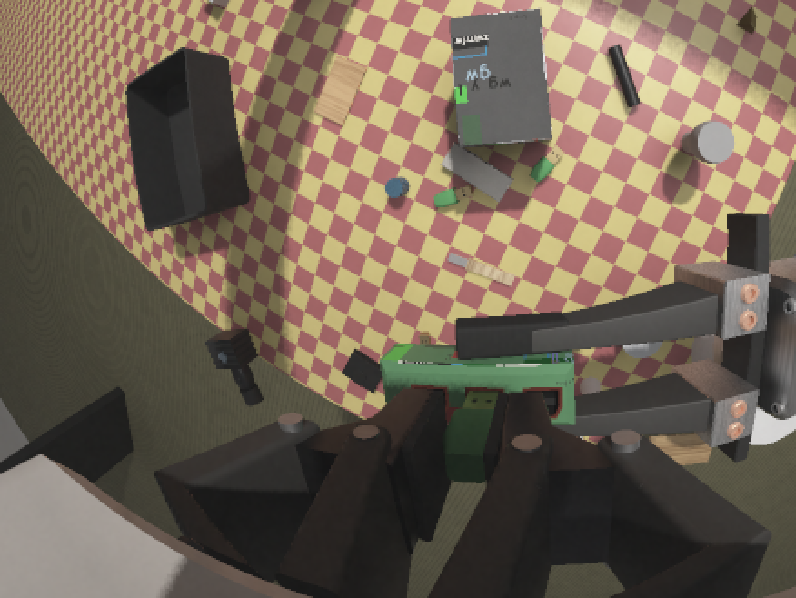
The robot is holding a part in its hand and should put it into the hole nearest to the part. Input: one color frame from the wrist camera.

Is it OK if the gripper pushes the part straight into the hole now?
Yes. It's lined up and straight, so push it straight in.
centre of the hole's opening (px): (485, 403)
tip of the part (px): (485, 403)
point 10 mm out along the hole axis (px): (480, 422)
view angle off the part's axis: 29.5°
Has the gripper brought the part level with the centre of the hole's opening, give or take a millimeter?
yes
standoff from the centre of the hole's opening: 0.2 mm
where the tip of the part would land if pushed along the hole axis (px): (485, 403)
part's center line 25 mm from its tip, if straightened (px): (469, 457)
